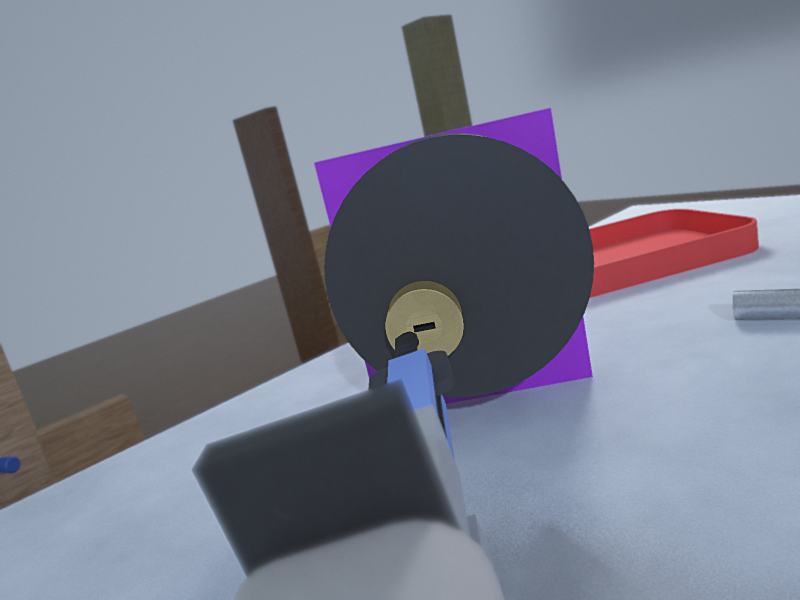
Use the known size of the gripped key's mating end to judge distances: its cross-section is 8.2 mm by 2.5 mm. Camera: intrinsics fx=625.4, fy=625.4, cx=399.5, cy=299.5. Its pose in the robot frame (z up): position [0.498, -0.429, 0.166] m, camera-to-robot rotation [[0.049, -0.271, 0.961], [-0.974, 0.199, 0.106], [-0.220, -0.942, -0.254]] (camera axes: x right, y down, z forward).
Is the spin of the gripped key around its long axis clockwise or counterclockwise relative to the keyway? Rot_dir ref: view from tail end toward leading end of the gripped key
counterclockwise
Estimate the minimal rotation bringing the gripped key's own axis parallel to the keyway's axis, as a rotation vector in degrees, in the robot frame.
[0, 0, -3]
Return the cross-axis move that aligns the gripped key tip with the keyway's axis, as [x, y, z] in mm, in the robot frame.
[0.0, -4.5, -6.4]
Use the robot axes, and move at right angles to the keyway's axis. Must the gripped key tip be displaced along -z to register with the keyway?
yes
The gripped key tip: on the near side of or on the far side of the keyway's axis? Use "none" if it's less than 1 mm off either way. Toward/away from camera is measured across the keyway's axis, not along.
near side
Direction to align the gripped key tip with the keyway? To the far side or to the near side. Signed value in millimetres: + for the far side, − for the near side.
4.9
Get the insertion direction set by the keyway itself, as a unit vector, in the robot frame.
[1.00, 0.00, 0.00]
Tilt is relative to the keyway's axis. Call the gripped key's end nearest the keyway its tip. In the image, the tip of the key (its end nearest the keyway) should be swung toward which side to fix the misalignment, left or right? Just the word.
right
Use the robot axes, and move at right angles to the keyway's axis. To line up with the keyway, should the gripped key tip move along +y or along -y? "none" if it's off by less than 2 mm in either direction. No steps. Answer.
-y
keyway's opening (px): (424, 327)
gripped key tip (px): (407, 335)
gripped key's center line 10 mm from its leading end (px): (407, 345)
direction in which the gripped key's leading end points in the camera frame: [-0.01, -0.26, 0.96]
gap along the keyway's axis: 25.8 mm
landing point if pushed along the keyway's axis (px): (409, 314)
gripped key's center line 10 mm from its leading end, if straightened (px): (406, 345)
